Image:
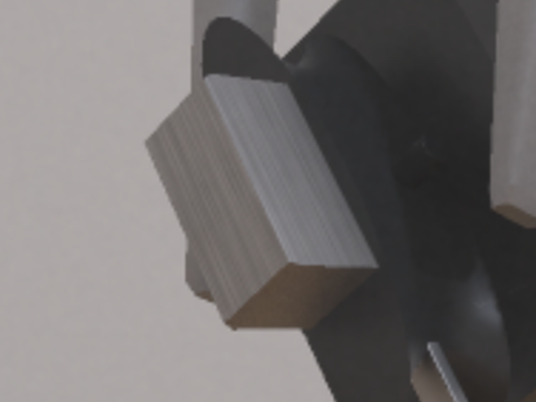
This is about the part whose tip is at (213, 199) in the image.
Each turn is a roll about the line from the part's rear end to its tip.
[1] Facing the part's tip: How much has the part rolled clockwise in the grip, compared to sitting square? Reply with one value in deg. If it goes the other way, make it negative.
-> -23
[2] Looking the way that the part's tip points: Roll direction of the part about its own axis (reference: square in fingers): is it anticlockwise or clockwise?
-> clockwise
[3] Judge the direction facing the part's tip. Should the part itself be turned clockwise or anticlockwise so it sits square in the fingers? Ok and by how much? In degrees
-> 23° clockwise
